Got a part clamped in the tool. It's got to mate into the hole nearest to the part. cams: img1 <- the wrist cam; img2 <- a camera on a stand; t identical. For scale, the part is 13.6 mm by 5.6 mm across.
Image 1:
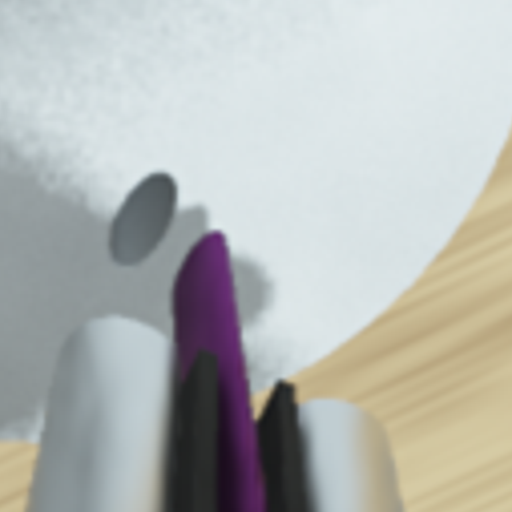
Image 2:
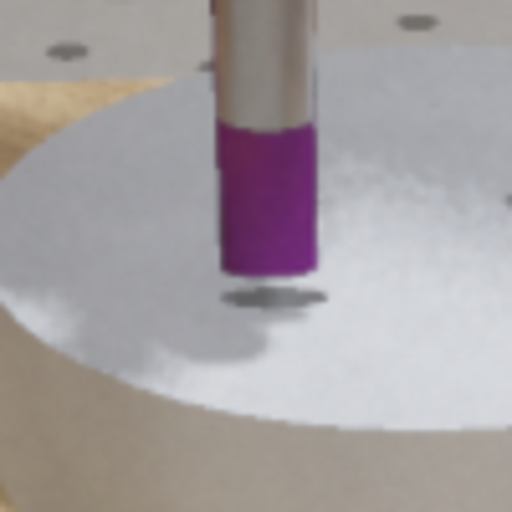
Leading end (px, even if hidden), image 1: (199, 270)
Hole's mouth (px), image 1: (143, 220)
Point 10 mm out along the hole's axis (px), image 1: (144, 261)
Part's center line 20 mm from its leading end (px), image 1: (209, 364)
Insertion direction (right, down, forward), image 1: [-0.07, -0.32, 0.94]
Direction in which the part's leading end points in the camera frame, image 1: [-0.08, -0.32, 0.94]
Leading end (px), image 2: (269, 272)
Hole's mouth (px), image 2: (273, 296)
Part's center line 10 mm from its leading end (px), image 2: (267, 205)
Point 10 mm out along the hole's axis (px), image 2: (271, 230)
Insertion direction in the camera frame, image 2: [0.00, 0.86, 0.51]
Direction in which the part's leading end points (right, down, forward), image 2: [0.00, 0.86, 0.51]
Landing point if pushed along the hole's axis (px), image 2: (271, 320)
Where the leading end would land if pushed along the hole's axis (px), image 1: (196, 240)

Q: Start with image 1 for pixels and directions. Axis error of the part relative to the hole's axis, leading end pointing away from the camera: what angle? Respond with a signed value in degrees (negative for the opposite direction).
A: 0.1

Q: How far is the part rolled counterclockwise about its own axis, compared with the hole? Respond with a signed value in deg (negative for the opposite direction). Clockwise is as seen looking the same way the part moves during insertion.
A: 1.2

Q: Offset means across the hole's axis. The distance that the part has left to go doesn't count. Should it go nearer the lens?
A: Yes

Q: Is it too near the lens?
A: No
